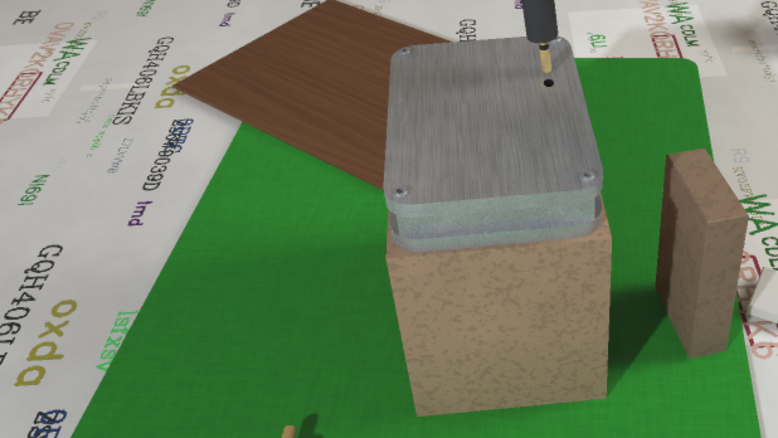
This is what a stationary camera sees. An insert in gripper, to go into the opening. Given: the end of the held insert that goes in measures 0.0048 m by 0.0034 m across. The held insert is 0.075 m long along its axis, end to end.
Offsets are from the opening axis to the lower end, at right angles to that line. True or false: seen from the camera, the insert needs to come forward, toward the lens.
True
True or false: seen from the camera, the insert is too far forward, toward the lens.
False
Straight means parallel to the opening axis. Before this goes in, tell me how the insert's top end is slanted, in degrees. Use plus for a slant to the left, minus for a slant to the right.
+5°
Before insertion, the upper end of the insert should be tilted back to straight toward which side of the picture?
Right
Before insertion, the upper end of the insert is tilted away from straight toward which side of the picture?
Left
